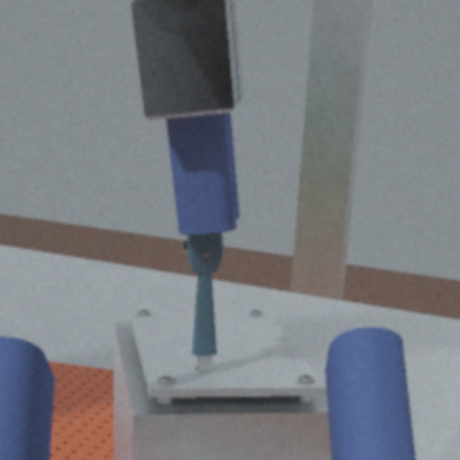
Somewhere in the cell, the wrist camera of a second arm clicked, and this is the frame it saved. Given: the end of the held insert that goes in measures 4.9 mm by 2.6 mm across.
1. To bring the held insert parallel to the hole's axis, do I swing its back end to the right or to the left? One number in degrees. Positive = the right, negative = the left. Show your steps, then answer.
Tip at [204, 371]
30 mm back along its center line: [204, 280]
If it were straight, that would be at [208, 279]
The difference has a component of 3.8 px to the left
At about 3.23 px/mm, that's 3.8 / 3.23 = 1.2 mm
Its back end leans asin(1.2 / 30) = 2° that way, so its tip points to the right
=> 2
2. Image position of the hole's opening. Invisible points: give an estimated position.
[200, 368]
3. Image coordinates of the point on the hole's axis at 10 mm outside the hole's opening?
[202, 338]
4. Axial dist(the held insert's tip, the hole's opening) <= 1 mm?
yes
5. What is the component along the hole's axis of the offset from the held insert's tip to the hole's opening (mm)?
0.3 mm
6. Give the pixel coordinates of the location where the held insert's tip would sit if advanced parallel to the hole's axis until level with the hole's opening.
[204, 371]
